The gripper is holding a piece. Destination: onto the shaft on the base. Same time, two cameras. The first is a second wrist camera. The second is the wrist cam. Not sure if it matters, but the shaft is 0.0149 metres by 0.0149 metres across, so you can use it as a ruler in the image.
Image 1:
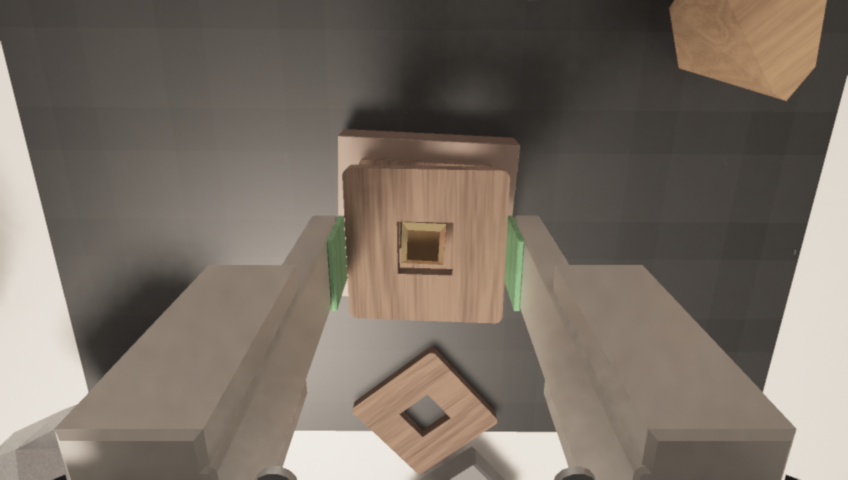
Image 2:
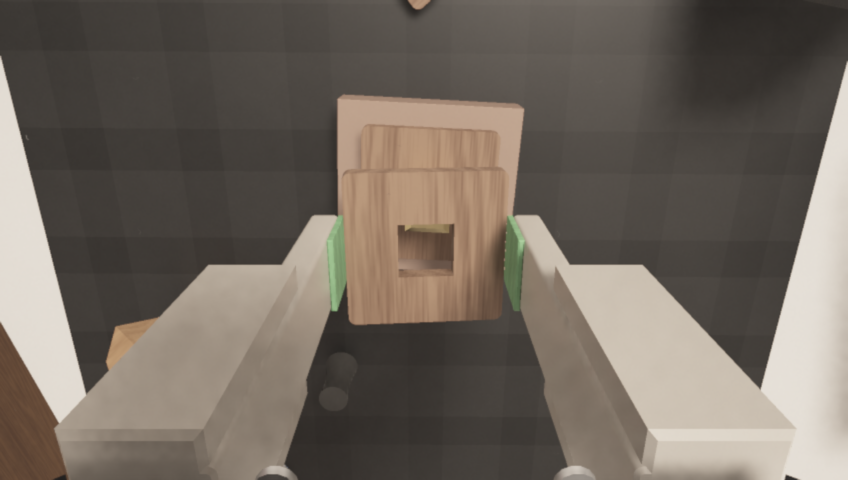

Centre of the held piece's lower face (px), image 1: [426, 242]
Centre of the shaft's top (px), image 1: [423, 245]
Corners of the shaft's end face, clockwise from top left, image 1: [407, 229], [440, 231], [438, 261], [406, 260]
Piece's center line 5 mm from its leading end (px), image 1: [425, 248]
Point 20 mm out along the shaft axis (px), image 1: [422, 268]
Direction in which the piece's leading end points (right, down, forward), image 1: [0.08, -0.35, 0.93]
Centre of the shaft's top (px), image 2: [428, 212]
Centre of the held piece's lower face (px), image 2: [424, 244]
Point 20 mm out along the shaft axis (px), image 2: [428, 232]
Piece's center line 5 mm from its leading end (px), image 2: [425, 250]
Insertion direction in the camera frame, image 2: [0.00, -0.36, 0.93]
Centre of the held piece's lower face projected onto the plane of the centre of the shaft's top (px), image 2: [424, 230]
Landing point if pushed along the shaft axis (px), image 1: [426, 228]
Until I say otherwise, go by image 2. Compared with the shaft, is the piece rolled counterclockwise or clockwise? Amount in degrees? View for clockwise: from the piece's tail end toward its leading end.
3 deg counterclockwise
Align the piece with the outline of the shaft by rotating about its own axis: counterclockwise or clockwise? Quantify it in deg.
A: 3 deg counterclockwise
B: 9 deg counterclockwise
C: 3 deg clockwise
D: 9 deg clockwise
C
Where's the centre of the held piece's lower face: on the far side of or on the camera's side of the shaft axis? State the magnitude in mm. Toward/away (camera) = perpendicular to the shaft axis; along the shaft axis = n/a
6 mm to the far side
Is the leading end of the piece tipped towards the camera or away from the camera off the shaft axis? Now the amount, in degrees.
1 deg towards
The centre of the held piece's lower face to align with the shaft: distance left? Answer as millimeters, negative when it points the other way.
-1
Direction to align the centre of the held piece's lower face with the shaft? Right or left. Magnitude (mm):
1 mm right
